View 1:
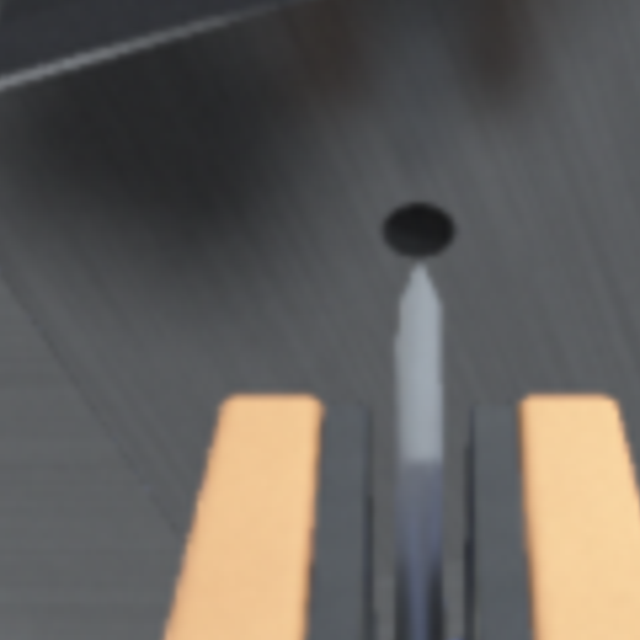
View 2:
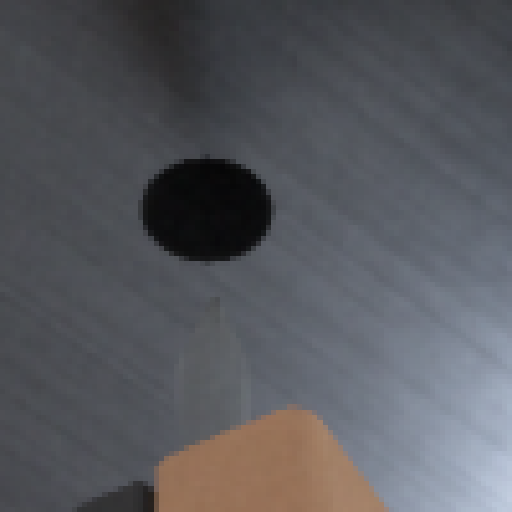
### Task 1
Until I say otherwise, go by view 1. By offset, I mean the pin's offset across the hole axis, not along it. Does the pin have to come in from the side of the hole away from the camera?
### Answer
No
